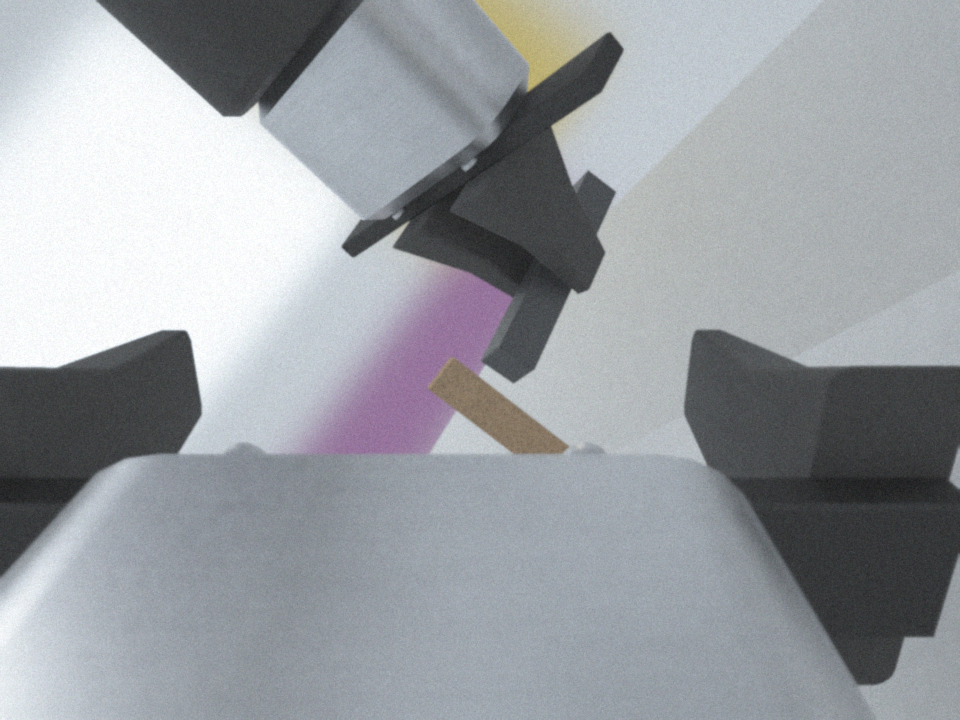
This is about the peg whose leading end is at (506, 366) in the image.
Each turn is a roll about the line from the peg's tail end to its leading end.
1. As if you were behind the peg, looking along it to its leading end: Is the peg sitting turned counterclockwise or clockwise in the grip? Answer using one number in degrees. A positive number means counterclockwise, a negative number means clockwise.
-13.3

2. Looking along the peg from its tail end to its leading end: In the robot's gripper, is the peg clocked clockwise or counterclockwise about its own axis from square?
clockwise

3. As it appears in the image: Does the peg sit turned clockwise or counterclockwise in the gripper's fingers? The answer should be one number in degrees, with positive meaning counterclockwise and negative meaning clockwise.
13.3
